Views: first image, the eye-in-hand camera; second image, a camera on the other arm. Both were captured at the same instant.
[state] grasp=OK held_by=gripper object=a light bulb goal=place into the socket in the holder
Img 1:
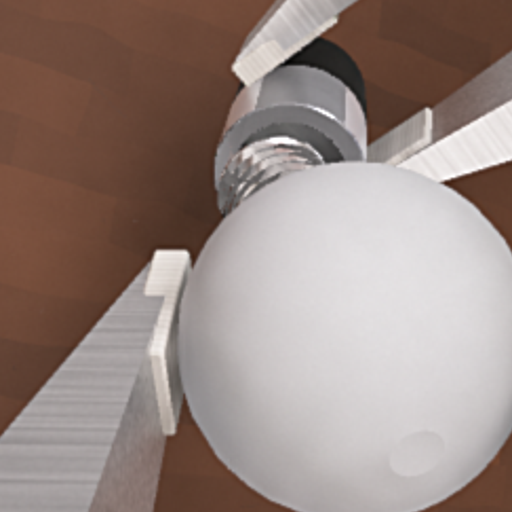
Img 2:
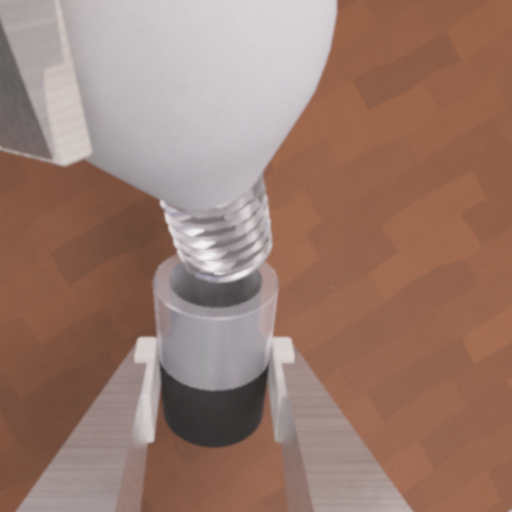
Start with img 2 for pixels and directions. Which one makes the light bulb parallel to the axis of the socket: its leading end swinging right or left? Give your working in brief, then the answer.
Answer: Leading end at [226, 249]
50 mm back along its center line: [182, 70]
If it were straight, that would be at [233, 42]
The difference has a component of 49.4 px left
At about 4.91 px/mm, that's 49.4 / 4.91 = 10.1 mm
Its tail end leans asin(10.1 / 50) = 12° that way, so its leading end points right
=> Left
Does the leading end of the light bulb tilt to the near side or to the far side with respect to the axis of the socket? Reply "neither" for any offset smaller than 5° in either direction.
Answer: Far side
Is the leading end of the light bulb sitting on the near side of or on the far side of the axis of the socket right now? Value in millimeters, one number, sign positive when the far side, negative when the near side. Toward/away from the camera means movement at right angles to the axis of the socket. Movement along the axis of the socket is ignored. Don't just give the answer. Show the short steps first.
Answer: Img 2: leading end at [226, 249], socket at [215, 279]
Img 1: leading end at [273, 188], socket at [290, 177]
Let g be the gap along the axis, d the offset away from img 2's camera, and s the offset to the right in img 2
s ≈ 2.7 mm
In img 2 it looks 8.1 mm out along the axis: 0.82 g + 0.57 d - 0.01 s = 8.1
In img 1 it looks -3.3 mm across the axis (right is positive): -0.69 d - 0.72 s = -3.3
Solving: g = 8.5 mm, d = 2.0 mm
=> 2.0
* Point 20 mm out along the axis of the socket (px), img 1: [283, 216]
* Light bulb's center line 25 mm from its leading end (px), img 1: [301, 241]
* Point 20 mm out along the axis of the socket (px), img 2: [217, 214]
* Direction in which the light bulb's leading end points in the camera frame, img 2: [0.19, 0.54, 0.82]
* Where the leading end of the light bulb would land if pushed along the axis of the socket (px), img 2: [225, 275]
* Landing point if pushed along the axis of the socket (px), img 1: [276, 173]
